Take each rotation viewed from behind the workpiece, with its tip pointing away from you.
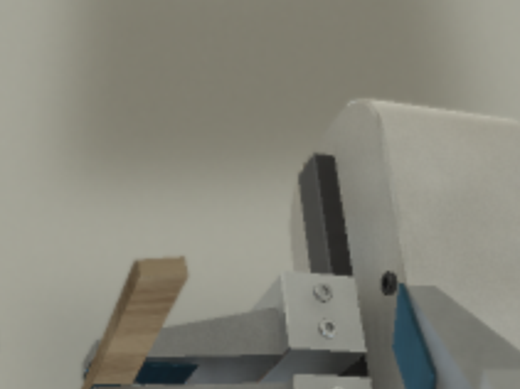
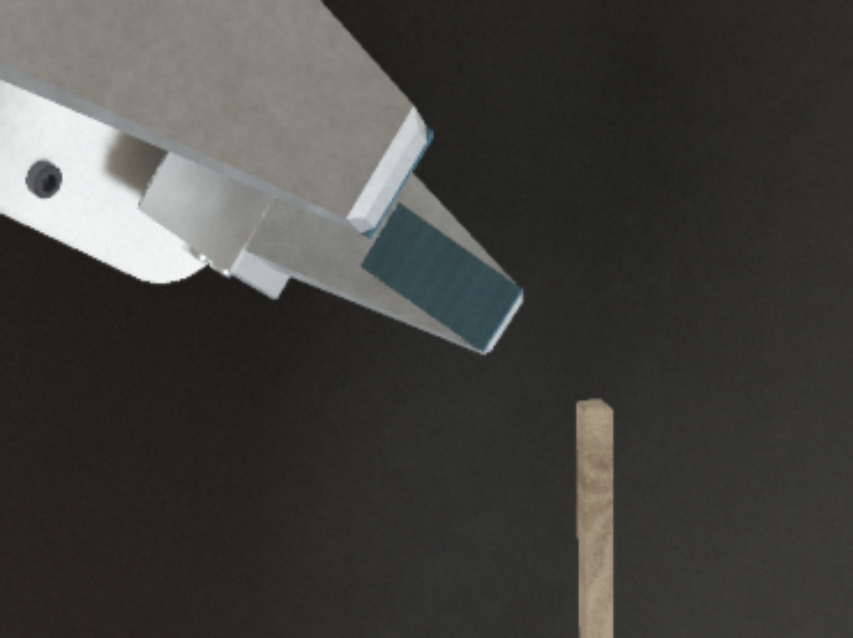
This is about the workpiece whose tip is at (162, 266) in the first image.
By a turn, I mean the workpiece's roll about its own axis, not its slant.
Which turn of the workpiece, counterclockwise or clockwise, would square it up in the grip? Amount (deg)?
counterclockwise, 8°
